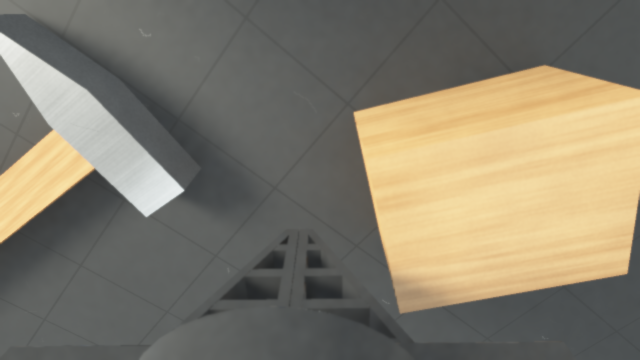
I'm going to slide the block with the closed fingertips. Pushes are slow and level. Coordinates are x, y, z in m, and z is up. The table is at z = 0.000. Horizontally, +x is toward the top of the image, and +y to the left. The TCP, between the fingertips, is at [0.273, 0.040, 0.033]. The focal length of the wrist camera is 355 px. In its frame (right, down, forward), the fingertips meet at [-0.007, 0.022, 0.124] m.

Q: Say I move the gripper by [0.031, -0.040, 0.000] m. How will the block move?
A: It slides, and turns clockwise by about 25° (seen from above).

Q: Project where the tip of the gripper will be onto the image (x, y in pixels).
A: [424, 163]

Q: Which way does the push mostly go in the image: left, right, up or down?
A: right

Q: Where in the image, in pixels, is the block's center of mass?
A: [475, 184]

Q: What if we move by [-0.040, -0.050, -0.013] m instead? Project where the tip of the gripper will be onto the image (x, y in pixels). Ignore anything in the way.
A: [420, 303]

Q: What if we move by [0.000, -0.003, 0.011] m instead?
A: [308, 264]

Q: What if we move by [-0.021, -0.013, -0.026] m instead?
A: [333, 248]

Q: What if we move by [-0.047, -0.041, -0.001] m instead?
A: [402, 336]
